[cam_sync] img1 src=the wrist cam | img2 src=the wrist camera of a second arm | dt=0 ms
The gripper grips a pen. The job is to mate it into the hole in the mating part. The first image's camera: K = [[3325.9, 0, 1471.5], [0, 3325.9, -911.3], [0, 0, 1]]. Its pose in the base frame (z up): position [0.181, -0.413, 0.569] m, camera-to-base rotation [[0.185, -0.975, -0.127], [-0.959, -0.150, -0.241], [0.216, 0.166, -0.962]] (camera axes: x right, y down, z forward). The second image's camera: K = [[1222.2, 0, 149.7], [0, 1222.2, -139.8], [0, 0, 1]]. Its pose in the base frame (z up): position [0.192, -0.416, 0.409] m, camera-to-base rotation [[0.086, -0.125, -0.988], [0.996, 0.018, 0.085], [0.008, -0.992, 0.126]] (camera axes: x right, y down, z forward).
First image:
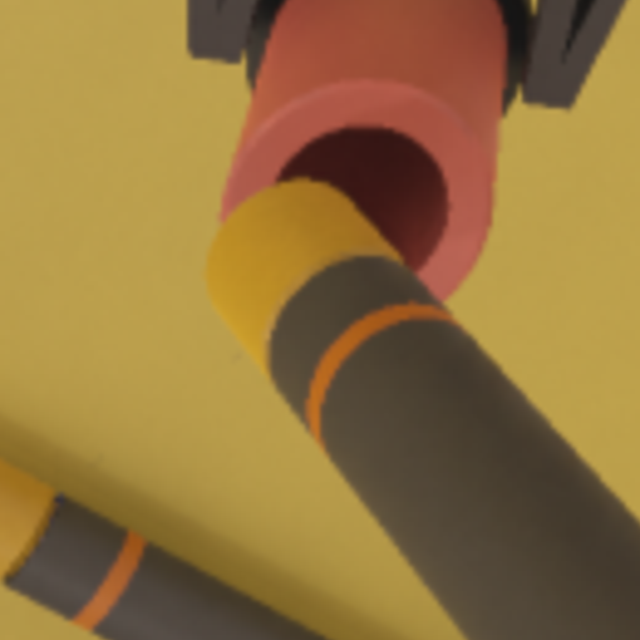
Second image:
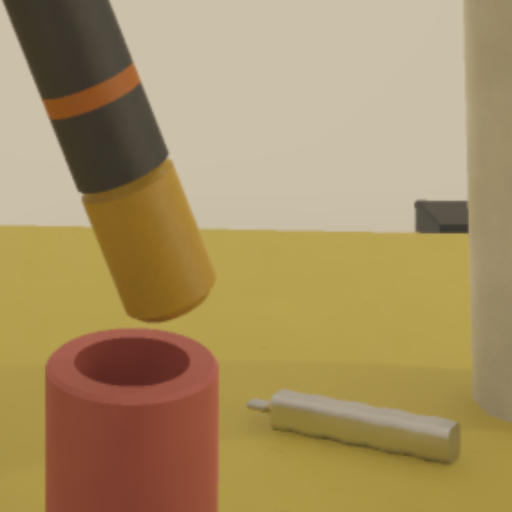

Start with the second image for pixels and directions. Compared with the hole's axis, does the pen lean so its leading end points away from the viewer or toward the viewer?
away

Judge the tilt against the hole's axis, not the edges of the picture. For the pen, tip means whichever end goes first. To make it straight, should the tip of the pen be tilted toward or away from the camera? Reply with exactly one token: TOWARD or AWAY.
TOWARD

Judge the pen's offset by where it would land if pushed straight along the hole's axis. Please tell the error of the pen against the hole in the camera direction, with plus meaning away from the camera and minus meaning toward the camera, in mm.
+1 mm

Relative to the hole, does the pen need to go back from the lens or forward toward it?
Forward toward the lens, 1 mm.
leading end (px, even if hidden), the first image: (279, 250)
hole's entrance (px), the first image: (358, 211)
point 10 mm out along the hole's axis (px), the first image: (345, 275)
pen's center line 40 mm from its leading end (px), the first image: (532, 555)
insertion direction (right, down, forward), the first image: [-0.26, -0.03, 0.97]
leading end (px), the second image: (175, 302)
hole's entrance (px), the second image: (132, 360)
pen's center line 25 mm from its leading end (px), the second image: (73, 43)
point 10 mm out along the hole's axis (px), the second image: (132, 248)
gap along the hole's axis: 5 mm
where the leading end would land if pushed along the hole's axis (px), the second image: (174, 355)
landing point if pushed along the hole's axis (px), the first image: (286, 220)
